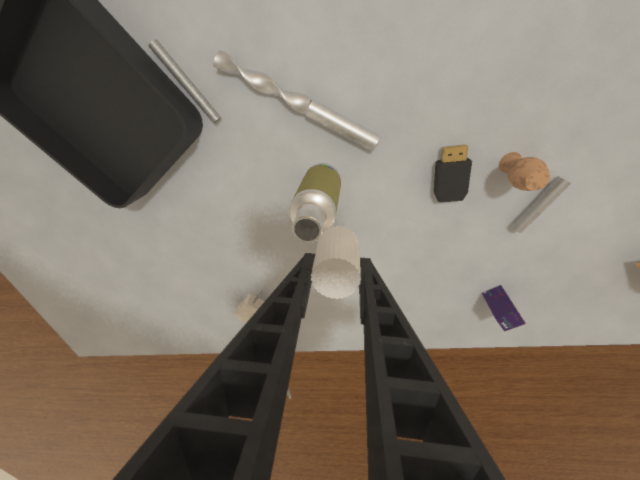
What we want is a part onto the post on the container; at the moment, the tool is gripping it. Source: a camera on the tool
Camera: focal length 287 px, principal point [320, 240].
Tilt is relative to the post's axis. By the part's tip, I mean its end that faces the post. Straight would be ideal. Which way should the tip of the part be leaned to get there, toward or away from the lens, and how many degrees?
Toward the lens, 4°
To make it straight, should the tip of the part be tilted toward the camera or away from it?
The tip should be tilted 4° toward the camera.
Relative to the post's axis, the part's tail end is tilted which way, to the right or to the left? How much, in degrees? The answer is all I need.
1° right
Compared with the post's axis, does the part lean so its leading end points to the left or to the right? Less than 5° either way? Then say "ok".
ok
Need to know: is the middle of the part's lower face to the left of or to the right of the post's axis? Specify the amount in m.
0.019 m right
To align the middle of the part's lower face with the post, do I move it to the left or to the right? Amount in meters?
0.019 m left
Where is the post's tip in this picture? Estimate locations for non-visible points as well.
[306, 230]
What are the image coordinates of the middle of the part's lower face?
[338, 244]
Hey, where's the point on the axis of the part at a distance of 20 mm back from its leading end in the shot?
[336, 264]
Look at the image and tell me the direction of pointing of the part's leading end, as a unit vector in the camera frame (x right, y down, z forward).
[0.10, -0.46, 0.88]
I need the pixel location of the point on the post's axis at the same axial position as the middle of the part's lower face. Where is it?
[304, 238]
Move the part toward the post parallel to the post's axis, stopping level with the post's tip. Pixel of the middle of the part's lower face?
[339, 236]
